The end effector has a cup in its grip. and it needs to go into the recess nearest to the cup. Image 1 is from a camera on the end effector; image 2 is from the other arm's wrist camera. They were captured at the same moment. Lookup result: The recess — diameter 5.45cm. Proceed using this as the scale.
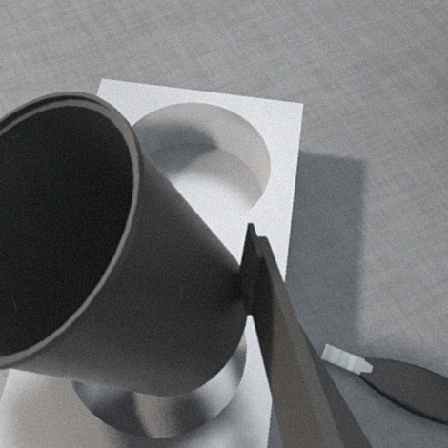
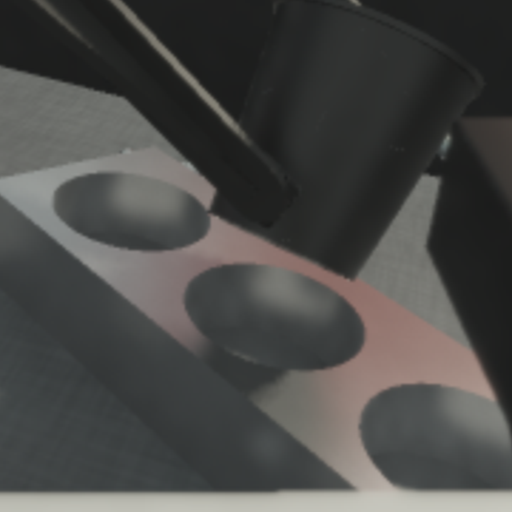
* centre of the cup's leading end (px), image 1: [174, 312]
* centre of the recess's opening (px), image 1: [155, 343]
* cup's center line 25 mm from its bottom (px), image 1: [120, 280]
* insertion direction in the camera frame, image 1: [0.05, 0.57, 0.82]
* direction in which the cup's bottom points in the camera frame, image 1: [0.57, 0.45, 0.69]
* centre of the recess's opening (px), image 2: [274, 312]
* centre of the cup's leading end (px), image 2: [280, 246]
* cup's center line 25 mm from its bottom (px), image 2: [318, 166]
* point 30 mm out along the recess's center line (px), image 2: [297, 224]
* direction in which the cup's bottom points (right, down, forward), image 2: [-0.43, 0.90, -0.01]
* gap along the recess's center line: 24.6 mm
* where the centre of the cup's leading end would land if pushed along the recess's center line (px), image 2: [261, 319]
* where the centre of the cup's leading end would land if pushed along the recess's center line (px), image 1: [174, 345]
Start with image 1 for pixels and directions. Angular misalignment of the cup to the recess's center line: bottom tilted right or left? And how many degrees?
31° right
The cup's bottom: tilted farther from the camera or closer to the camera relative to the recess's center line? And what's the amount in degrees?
1° farther
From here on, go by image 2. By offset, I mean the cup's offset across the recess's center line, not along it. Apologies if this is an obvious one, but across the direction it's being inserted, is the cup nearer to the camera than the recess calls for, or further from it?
nearer
